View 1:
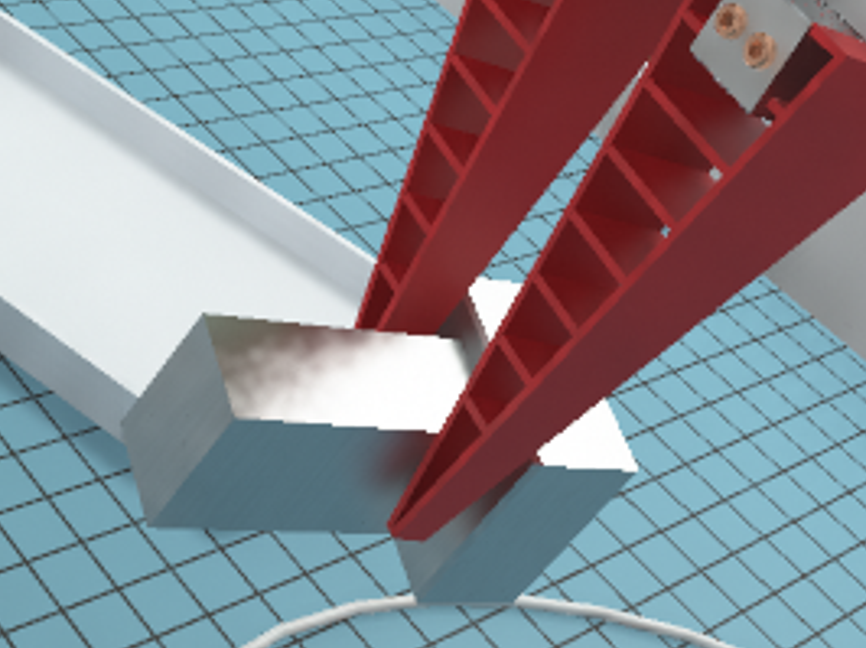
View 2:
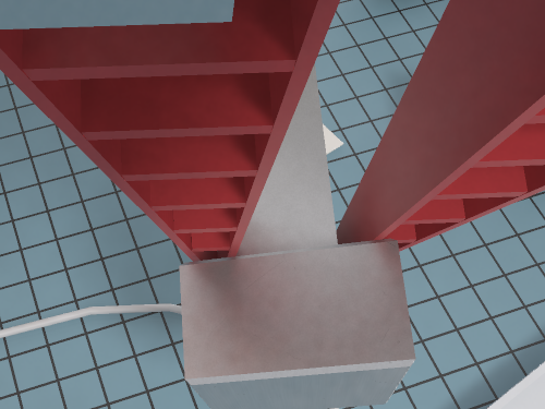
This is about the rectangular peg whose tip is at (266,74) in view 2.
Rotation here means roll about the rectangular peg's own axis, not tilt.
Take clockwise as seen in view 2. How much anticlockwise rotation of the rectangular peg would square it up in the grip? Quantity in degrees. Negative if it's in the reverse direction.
-11
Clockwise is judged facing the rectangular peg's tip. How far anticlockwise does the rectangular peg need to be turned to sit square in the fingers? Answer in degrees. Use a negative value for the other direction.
+11
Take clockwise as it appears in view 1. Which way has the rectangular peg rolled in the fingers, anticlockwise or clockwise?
Clockwise
